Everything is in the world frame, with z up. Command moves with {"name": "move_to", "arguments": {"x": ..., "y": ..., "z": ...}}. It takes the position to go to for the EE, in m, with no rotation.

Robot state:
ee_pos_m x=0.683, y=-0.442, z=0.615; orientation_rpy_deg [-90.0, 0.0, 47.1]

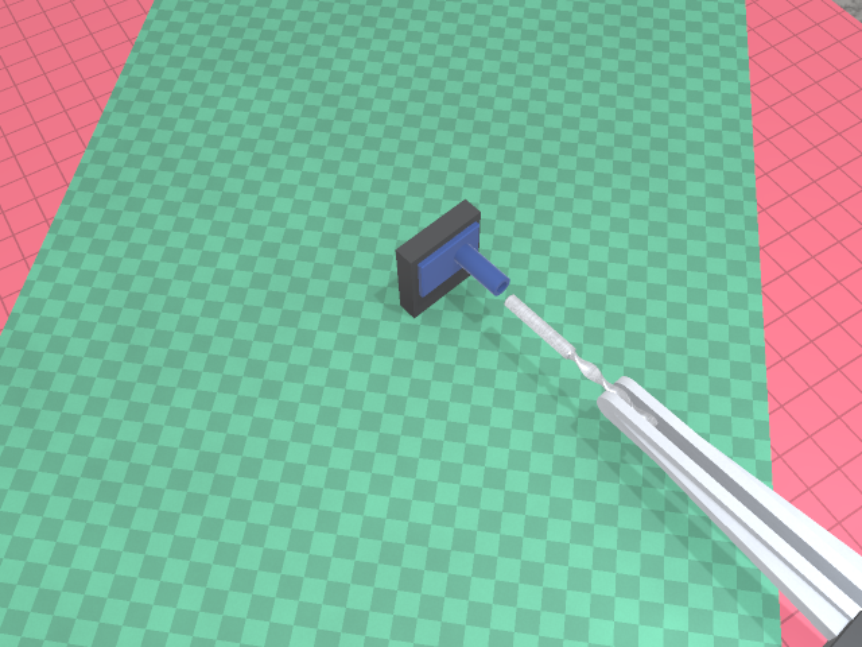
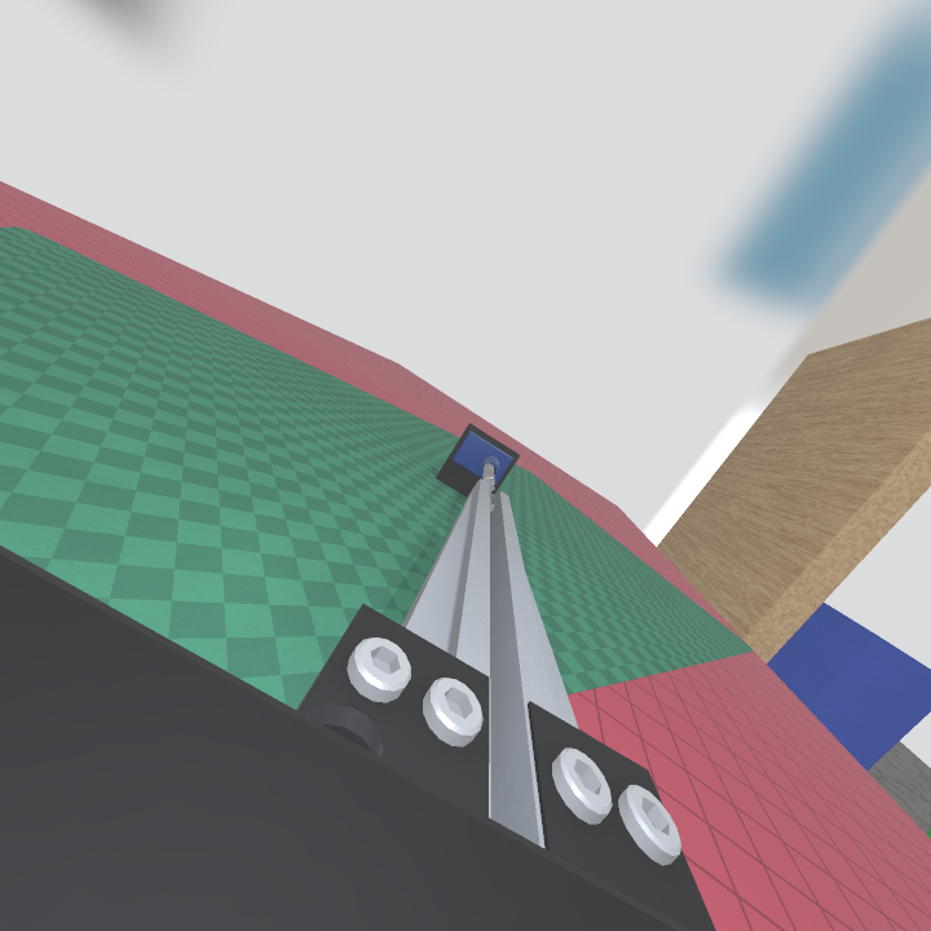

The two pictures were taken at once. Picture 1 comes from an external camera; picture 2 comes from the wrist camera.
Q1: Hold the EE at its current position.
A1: {"name": "move_to", "arguments": {"x": 0.683, "y": -0.442, "z": 0.615}}
